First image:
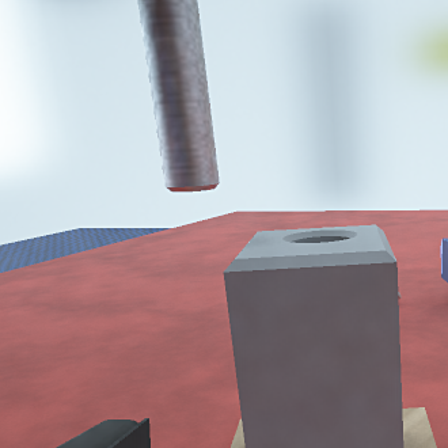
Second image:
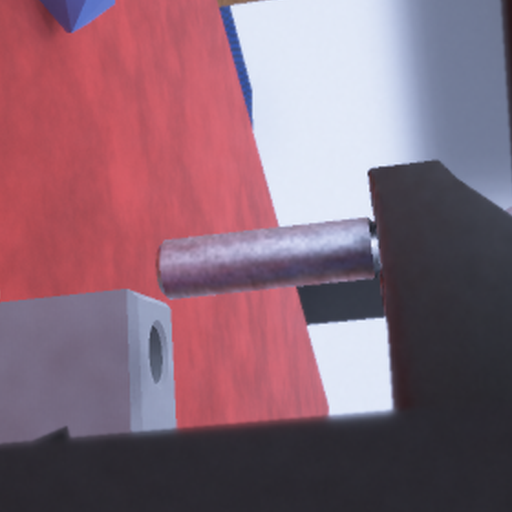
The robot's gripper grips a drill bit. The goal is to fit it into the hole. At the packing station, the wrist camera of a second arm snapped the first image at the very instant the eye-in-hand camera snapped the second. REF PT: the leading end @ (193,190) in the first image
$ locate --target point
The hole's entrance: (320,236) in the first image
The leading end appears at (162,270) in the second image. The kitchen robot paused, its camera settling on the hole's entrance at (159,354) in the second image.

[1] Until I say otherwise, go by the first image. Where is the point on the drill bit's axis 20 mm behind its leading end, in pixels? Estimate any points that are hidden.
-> (181,100)
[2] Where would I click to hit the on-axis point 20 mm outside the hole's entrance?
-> (313,141)
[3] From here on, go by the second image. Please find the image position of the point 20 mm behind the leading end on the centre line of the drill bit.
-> (256,259)
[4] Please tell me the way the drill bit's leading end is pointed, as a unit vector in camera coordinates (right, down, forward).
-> [-0.99, 0.12, 0.11]
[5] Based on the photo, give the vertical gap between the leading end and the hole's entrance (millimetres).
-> 10.2
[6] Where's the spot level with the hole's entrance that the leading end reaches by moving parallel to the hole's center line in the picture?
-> (115,275)
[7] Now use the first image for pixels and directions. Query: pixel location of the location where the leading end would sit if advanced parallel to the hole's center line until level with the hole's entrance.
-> (199,232)
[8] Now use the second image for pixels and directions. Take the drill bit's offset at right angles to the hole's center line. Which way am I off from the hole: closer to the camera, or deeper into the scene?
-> Closer to the camera.
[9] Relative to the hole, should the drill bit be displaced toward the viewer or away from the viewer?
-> Away from the viewer
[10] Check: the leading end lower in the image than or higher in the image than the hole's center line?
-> Higher
